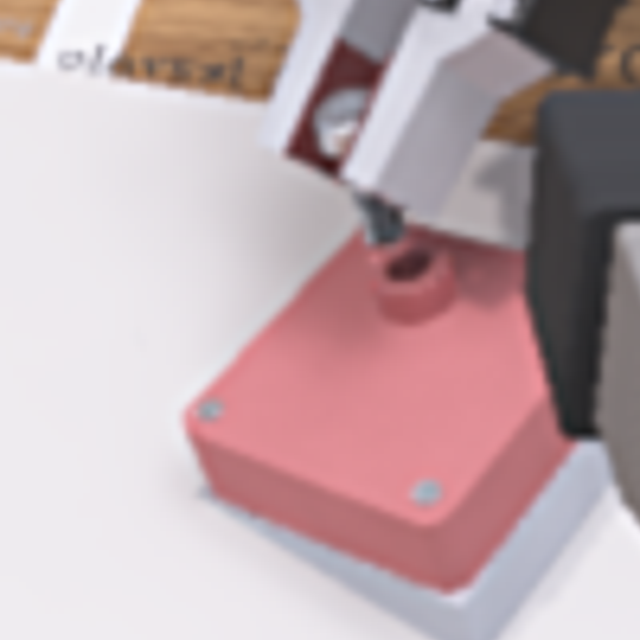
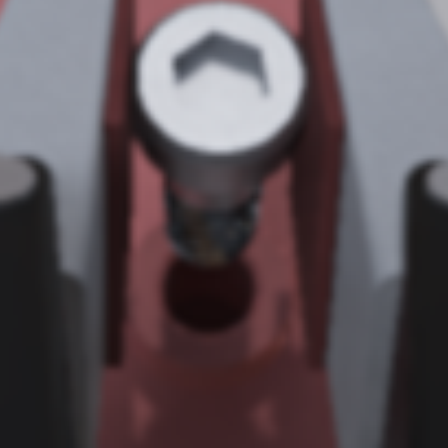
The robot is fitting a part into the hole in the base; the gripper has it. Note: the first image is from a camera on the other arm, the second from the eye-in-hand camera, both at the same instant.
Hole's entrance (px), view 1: (408, 264)
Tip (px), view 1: (386, 235)
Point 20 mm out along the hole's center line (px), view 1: (382, 180)
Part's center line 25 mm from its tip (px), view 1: (353, 124)
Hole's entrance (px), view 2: (209, 287)
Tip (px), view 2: (210, 223)
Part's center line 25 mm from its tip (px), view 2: (218, 99)
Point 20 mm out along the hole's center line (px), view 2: (215, 210)
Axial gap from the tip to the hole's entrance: 9.3 mm
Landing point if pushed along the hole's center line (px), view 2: (207, 258)
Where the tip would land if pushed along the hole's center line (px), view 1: (398, 274)
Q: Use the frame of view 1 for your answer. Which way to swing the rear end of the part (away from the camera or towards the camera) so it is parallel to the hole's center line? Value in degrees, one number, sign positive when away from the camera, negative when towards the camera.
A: +0.2
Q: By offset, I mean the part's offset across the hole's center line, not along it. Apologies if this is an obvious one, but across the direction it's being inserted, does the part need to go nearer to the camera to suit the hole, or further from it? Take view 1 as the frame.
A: further
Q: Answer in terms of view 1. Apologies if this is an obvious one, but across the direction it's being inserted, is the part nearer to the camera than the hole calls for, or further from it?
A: nearer
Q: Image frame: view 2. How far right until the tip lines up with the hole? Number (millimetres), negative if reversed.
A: +0.3
